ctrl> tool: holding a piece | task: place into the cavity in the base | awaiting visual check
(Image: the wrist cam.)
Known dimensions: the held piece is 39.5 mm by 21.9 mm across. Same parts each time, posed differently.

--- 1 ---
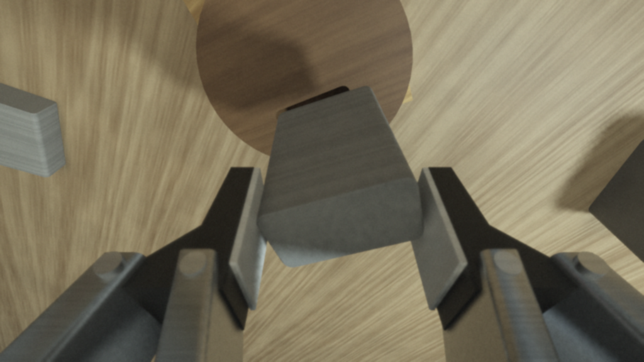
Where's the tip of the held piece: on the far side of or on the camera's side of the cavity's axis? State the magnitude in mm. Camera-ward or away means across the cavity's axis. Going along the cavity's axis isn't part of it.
camera's side, 10.7 mm
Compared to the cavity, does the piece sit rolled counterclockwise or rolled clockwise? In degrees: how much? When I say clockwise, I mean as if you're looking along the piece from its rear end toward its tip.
clockwise, 4 degrees
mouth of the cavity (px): (317, 118)

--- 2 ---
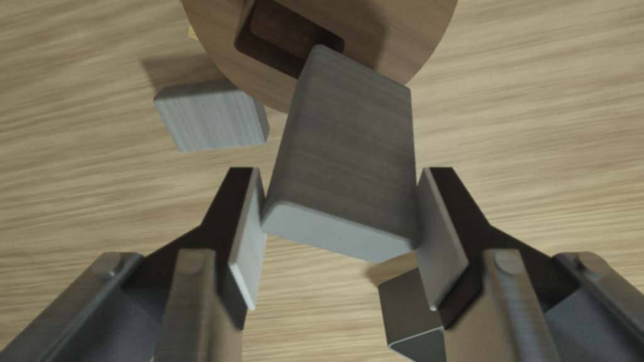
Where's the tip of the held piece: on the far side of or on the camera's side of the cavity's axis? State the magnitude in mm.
far side, 11.4 mm
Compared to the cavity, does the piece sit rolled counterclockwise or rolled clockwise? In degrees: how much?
counterclockwise, 1 degree
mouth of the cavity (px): (289, 44)

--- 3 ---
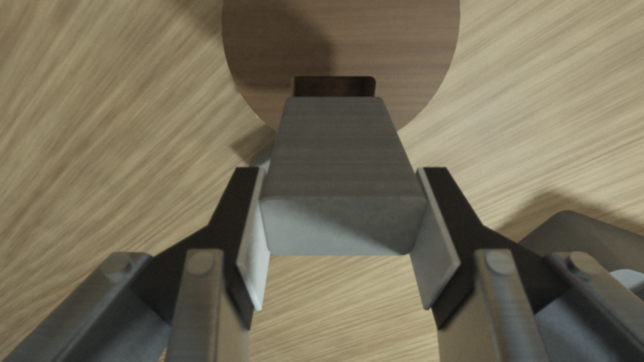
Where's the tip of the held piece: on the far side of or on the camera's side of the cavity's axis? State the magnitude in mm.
0.0 mm
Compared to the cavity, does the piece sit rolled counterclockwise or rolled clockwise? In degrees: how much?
0 degrees
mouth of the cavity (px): (332, 99)

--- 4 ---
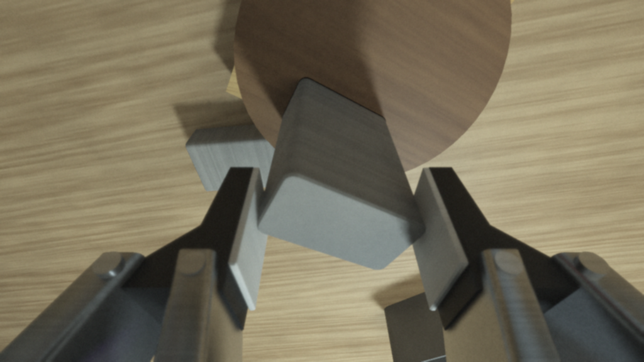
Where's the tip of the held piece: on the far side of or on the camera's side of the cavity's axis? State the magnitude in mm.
camera's side, 0.1 mm
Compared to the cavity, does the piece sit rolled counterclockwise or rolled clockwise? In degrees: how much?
0 degrees
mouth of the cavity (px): (334, 120)

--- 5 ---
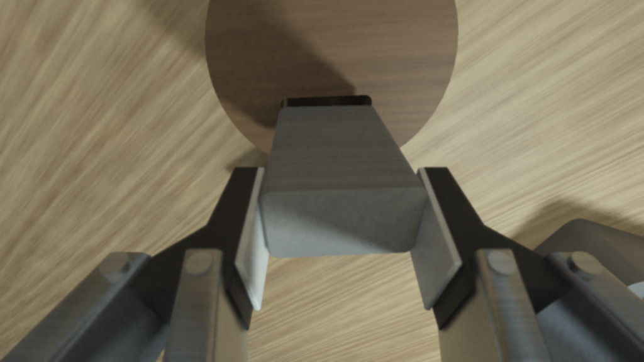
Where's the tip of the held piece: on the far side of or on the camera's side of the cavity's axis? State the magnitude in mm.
far side, 0.1 mm
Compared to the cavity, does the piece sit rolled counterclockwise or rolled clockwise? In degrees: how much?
clockwise, 2 degrees
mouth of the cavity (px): (326, 120)
